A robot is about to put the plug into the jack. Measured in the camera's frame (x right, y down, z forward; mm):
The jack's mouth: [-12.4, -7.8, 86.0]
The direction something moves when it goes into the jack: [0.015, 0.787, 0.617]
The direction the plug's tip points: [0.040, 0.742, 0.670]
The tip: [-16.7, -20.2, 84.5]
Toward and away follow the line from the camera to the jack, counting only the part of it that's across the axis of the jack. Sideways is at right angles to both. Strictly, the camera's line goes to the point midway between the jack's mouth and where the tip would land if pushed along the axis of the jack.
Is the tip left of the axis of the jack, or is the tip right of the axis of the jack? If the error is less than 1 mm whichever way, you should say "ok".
left
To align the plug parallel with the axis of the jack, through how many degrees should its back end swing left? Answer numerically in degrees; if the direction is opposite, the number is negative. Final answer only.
-2
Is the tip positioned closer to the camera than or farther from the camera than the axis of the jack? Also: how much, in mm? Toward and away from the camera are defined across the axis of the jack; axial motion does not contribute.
7.1 mm farther
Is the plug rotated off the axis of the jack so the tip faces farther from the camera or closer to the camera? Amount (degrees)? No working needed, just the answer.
4 degrees farther
